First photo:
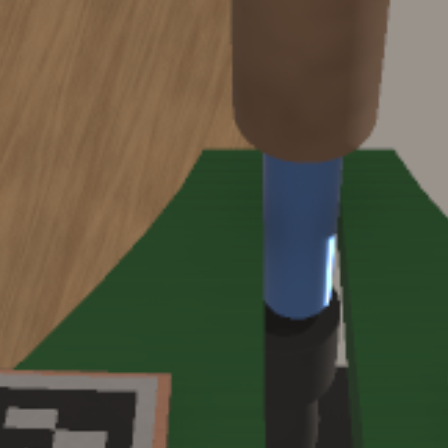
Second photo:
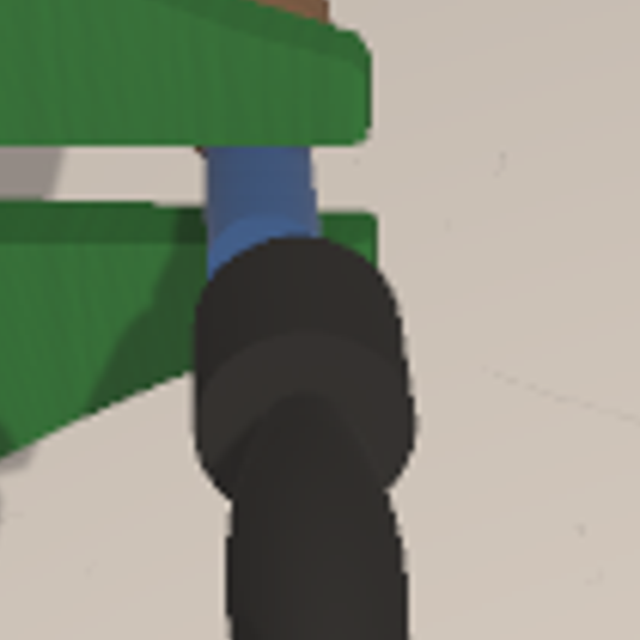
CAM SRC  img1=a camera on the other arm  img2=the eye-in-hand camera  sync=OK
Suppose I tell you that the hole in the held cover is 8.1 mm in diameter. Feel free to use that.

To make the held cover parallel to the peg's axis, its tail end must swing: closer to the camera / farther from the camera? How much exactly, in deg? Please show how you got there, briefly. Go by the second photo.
If it were straight, the held cover would be seen about 29° from end-on
It's seen about 28° from end-on
Its tail end leans 29 - 28 = 1° closer to the camera, so its leading end points farther from the camera
Answer: farther, 1 degree
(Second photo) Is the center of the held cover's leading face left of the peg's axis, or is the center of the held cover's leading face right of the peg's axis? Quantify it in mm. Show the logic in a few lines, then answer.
Leading end at [297, 326], peg at [265, 267]
Gap along the axis ≈ 5.8 mm
Pushed straight on, it lands at [293, 282]
Its miss has a component of 27.0 px right
Scale that way ≈ 15.64 px/mm
Offset = 27.0 / 15.64 = 1.7 mm
Answer: right, 1.7 mm
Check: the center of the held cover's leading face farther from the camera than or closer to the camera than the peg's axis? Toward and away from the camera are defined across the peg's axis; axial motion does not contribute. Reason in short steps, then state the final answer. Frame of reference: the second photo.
The second photo: leading end at [297, 326], peg at [265, 267]
The first photo: leading end at [284, 306], peg at [296, 289]
Let g be the gap along the axis, d the offset away from the second photo's camera, and s the offset to the right in the second photo
s ≈ 1.7 mm
In the second photo it looks 3.8 mm out along the axis: 0.47 g + 0.88 d - 0.01 s = 3.8
In the first photo it looks 2.0 mm out along the axis: 0.58 g + 0.04 d - 0.82 s = 2.0
Solving: g = 5.8 mm, d = 1.3 mm
Answer: farther
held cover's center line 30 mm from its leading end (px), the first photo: [283, 430]
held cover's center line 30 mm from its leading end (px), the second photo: [317, 604]
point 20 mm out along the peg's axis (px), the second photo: [275, 431]
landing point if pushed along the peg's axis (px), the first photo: [285, 276]
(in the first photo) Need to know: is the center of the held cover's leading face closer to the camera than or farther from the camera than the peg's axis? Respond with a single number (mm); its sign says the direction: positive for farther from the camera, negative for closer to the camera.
1.7
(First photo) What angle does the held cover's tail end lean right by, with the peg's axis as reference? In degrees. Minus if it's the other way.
1
